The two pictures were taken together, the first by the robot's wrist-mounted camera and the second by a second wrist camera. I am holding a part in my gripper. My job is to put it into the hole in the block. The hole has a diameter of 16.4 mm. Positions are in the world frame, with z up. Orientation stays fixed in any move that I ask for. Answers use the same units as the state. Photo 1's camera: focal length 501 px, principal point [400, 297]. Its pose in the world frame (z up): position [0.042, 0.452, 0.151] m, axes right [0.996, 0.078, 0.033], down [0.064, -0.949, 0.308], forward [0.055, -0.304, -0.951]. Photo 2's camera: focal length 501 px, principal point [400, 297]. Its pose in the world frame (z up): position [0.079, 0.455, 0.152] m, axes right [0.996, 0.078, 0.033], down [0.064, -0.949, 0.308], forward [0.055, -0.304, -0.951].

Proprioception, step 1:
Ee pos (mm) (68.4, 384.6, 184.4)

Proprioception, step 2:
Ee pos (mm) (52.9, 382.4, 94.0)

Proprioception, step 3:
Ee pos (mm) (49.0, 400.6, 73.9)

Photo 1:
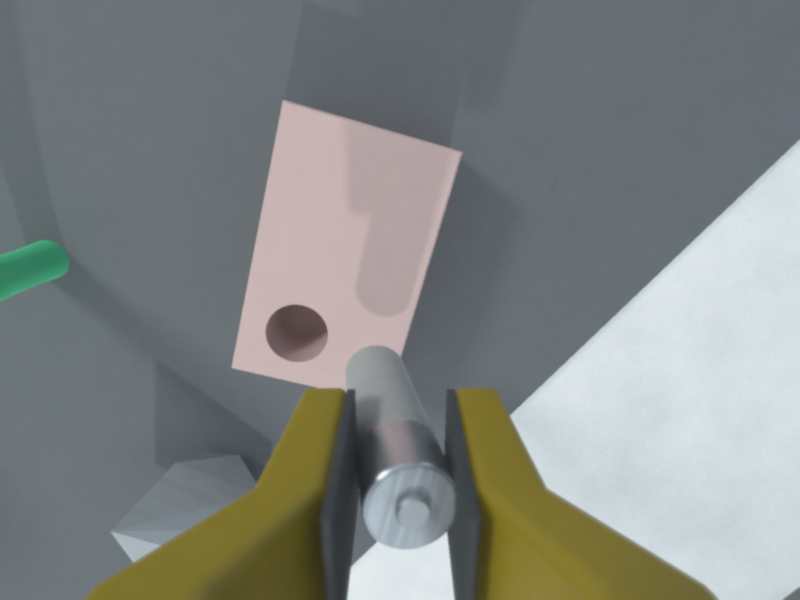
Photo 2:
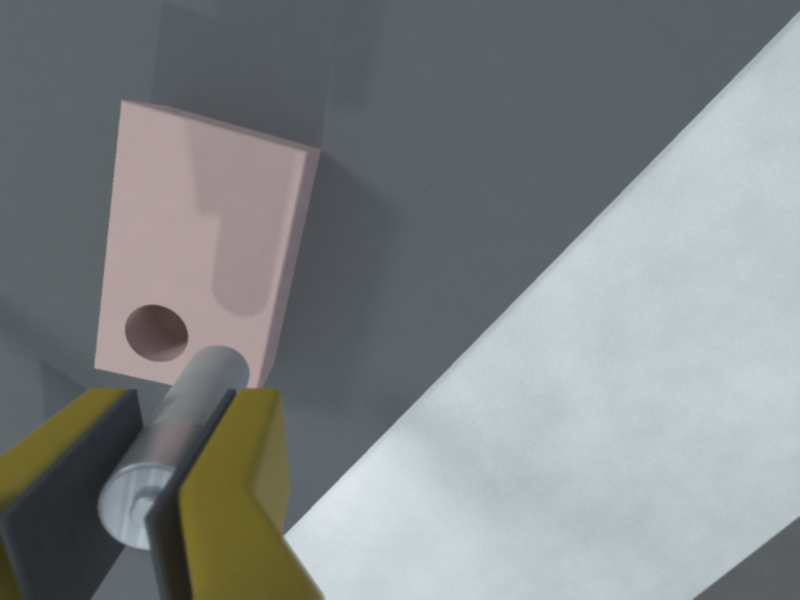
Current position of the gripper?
(49.0, 400.6, 73.9)

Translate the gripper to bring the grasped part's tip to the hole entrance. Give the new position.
(27.9, 402.7, 57.7)

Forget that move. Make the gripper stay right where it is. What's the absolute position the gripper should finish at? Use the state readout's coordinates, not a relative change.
(49.0, 400.6, 73.9)
